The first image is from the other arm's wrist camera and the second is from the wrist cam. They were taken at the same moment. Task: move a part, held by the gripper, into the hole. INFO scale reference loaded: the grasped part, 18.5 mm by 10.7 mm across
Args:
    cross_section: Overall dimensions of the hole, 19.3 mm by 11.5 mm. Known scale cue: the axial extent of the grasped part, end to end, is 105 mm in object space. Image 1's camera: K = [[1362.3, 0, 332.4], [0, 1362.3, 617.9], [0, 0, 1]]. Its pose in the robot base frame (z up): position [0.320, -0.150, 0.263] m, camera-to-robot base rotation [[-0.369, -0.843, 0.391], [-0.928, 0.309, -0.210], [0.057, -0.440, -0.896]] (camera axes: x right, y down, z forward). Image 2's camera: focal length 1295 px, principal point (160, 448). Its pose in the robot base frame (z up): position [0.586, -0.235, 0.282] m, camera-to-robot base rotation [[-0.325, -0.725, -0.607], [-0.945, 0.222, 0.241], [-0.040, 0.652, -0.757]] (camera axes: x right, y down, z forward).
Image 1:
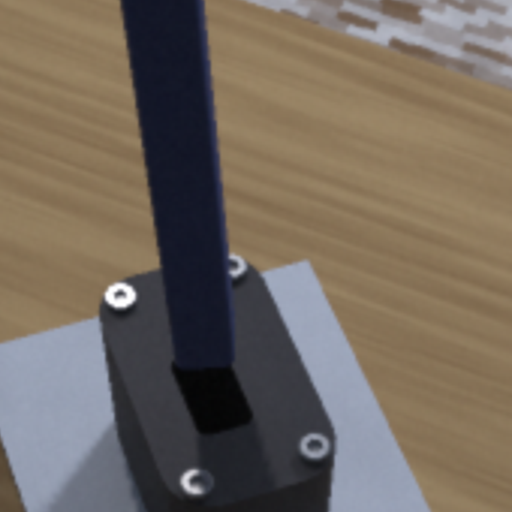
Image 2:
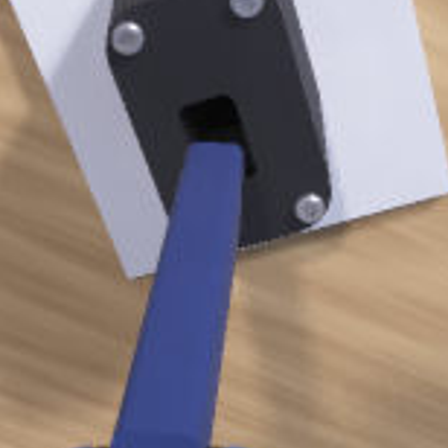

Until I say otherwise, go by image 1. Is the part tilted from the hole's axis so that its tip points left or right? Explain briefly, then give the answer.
Tip at (204, 331)
50 mm back along its center line: (174, 85)
If it were straight, that would be at (195, 119)
The difference has a component of 20.2 px left
At about 6.72 px/mm, that's 20.2 / 6.72 = 3.0 mm
Its rear end leans asin(3.0 / 50) = 3° that way, so its tip points right
Final answer: Right
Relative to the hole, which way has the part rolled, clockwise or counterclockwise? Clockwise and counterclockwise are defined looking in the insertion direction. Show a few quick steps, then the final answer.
Across its tip, its midline runs from (175, 333) to (234, 330)
Matched to the hole, that would run from (176, 339) to (232, 323)
So it's rolled about 19° clockwise
Final answer: Clockwise
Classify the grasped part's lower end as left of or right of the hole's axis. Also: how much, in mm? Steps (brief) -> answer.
Tip at (204, 331), hole at (211, 390)
Gap along the axis ≈ 18.6 mm
Pushed straight in, it lands at (207, 392)
Its miss has a component of 3.9 px left
Scale that way ≈ 5.19 px/mm
Offset = 3.9 / 5.19 = 0.8 mm
Final answer: Left, 0.8 mm
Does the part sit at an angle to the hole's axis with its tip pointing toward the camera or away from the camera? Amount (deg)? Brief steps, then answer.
Tip at (204, 331)
50 mm back along its center line: (174, 85)
If it were straight, that would be at (195, 119)
The difference has a component of 38.0 px away from the camera
At about 4.89 px/mm, that's 38.0 / 4.89 = 7.8 mm
Its rear end leans asin(7.8 / 50) = 9° that way, so its tip points toward the camera
Final answer: Toward, 9 degrees
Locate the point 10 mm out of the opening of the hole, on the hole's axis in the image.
(210, 359)
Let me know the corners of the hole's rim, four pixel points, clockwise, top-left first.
(167, 360), (222, 344), (256, 421), (199, 438)
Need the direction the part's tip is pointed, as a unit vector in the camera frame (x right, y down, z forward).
[0.02, 0.57, 0.82]
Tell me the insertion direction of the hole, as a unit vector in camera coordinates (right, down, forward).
[-0.06, 0.44, 0.90]
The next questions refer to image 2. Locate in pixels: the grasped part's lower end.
(213, 190)
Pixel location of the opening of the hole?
(218, 142)
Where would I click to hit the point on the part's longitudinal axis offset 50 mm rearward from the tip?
(191, 303)
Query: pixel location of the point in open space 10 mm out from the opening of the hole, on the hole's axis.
(217, 167)
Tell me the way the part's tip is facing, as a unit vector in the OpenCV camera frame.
[0.10, -0.52, 0.85]
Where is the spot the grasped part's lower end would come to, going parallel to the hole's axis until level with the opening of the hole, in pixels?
(214, 144)
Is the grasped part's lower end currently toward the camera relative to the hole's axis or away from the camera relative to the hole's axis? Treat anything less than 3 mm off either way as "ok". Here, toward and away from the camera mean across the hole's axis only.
ok
